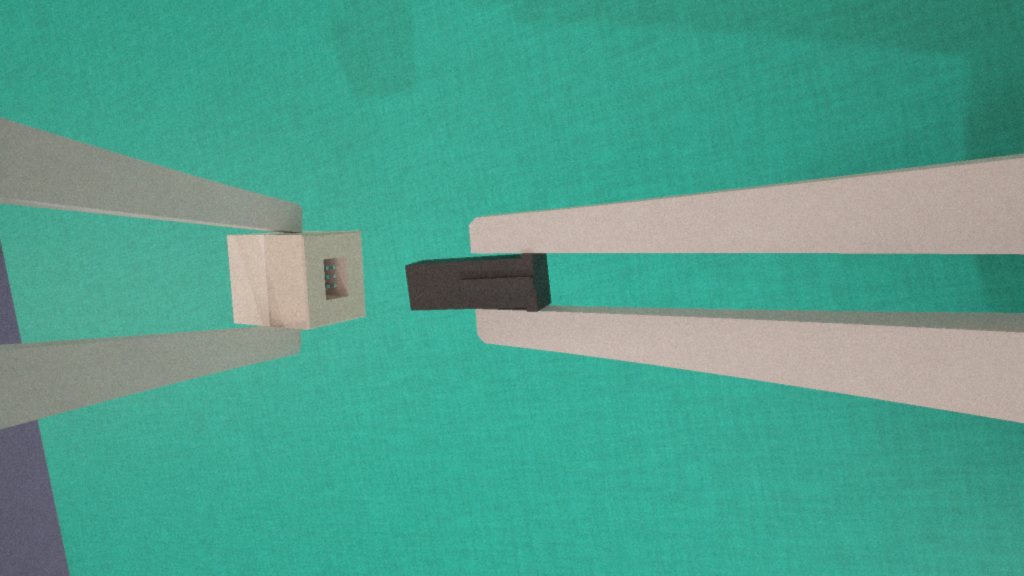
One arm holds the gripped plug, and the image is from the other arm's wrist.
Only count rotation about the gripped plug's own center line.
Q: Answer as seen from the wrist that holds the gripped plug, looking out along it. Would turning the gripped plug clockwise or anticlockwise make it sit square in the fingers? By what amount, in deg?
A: 0.2° anticlockwise
